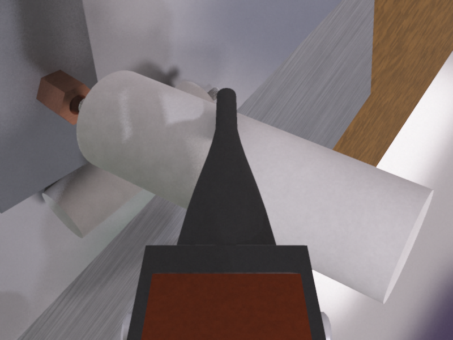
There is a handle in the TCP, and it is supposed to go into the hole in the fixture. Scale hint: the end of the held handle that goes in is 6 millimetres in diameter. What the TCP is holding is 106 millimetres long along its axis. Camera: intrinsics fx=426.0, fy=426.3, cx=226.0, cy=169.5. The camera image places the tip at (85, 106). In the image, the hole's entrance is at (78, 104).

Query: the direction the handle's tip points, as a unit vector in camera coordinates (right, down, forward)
[-0.81, -0.35, 0.47]
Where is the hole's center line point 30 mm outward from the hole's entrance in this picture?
(139, 143)
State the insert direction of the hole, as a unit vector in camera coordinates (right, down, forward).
[-0.77, -0.46, 0.45]
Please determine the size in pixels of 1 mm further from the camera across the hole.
2.4
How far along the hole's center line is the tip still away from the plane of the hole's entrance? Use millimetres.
2.1 mm
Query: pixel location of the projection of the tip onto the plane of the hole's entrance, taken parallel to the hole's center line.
(81, 103)
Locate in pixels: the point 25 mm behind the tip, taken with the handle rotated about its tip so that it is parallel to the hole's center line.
(136, 138)
